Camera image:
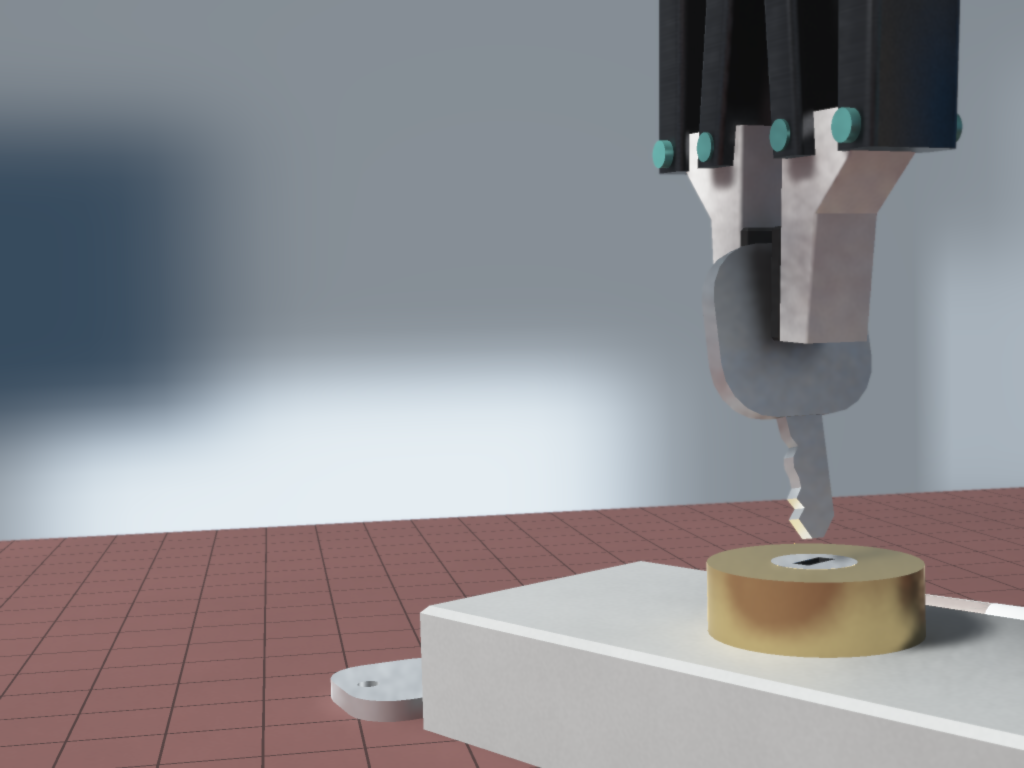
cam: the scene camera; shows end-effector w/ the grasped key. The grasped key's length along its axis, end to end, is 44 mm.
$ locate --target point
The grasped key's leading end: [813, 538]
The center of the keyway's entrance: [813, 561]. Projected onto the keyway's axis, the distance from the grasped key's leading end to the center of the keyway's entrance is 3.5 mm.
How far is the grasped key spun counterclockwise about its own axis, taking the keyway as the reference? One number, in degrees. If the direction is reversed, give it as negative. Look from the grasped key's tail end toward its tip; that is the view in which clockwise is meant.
-21

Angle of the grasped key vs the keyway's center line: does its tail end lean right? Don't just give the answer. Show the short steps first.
Tip at [813, 538]
20 mm back along its center line: [796, 404]
If it were straight, that would be at [810, 403]
The difference has a component of 14.3 px left
At about 6.89 px/mm, that's 14.3 / 6.89 = 2.1 mm
Its tail end leans asin(2.1 / 20) = 6° that way, so its tip points right
Final answer: No

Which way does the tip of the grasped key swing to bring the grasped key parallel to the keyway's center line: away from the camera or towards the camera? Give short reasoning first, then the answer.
If it were straight, the grasped key would be seen about 81° from end-on
It's seen about 89° from end-on
Its tail end leans 89 - 81 = 8° away from the camera, so its tip points towards the camera
Final answer: Away

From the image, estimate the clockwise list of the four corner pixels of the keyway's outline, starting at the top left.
[791, 563], [819, 557], [835, 559], [808, 566]

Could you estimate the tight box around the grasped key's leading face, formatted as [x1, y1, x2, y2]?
[802, 537, 823, 538]

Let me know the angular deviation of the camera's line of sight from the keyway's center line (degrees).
80°

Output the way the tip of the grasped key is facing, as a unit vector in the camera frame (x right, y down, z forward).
[0.10, 0.99, -0.11]

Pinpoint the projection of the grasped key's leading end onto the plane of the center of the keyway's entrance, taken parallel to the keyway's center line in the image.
[813, 561]
